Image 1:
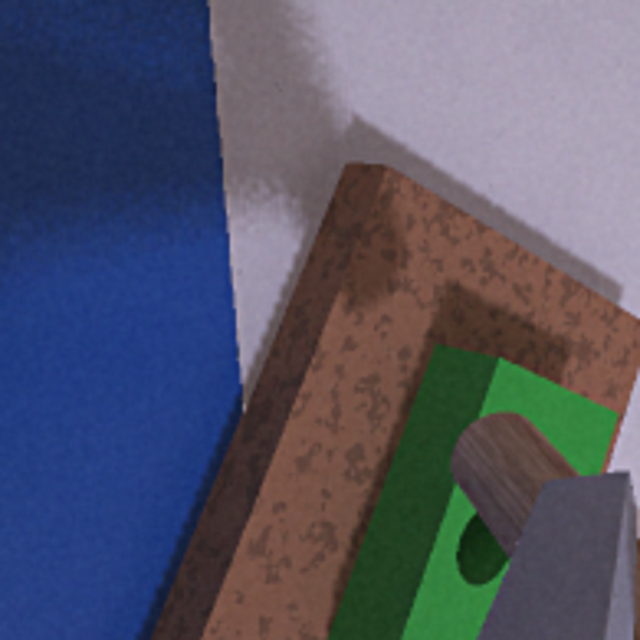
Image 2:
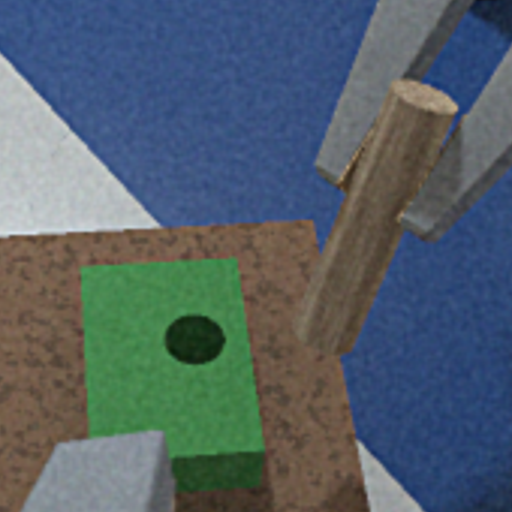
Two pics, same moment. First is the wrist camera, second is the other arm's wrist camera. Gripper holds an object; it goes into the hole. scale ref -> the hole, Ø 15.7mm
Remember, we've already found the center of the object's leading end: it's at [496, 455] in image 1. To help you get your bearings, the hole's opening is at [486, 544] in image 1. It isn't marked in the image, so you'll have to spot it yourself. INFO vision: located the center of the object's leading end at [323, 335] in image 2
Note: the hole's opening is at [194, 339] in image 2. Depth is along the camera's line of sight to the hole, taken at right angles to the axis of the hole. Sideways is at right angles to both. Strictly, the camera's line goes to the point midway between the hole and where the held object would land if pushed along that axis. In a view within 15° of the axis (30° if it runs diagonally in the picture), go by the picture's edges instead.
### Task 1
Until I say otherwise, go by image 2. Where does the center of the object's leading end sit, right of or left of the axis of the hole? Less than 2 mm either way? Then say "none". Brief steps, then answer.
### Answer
Tip at [323, 335], hole at [194, 339]
Gap along the axis ≈ 20.6 mm
Pushed straight in, it lands at [314, 382]
Its miss has a component of 124.1 px right
Scale that way ≈ 3.96 px/mm
Offset = 124.1 / 3.96 = 31.3 mm
Answer: right
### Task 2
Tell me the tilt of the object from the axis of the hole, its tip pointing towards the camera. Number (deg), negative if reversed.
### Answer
23
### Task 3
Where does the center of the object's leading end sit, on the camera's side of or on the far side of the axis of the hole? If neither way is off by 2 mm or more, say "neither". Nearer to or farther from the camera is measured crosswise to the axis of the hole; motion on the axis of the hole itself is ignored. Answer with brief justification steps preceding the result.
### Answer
Image 2: tip at [323, 335], hole at [194, 339]
Image 1: tip at [496, 455], hole at [486, 544]
Let g be the gap along the axis, d the offset away from image 2's camera, and s the offset to the right in image 2
s ≈ 31.3 mm
In image 2 it looks 2.6 mm out along the axis: 0.57 g + 0.82 d - 0.07 s = 2.6
In image 1 it looks -3.7 mm out along the axis: 0.76 g - 0.1 d - 0.64 s = -3.7
Solving: g = 20.4 mm, d = -8.3 mm
Answer: camera's side
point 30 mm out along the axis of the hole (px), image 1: [608, 587]
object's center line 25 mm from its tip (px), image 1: [556, 529]
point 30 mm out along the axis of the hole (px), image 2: [198, 266]
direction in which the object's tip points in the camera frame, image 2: [-0.31, 0.83, 0.45]
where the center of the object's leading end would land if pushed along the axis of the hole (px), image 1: [412, 430]
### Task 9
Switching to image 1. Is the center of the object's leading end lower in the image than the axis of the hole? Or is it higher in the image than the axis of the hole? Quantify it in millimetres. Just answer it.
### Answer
15.1 mm higher
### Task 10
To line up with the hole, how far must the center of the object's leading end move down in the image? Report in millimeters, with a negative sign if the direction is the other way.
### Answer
15.1
